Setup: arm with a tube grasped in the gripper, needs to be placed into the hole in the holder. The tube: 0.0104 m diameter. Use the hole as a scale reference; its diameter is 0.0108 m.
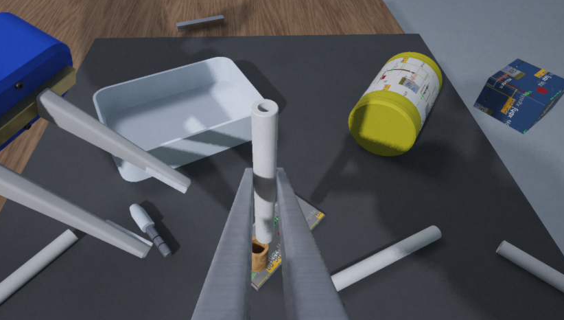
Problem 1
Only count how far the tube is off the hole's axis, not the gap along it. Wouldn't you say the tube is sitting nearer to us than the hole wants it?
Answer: Yes
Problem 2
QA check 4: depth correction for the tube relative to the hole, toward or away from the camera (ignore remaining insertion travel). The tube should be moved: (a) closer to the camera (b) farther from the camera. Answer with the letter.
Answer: b
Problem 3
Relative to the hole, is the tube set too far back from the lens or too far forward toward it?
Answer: Too far forward toward the lens, 10 mm.
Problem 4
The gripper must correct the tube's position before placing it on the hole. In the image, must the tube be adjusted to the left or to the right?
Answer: To the left
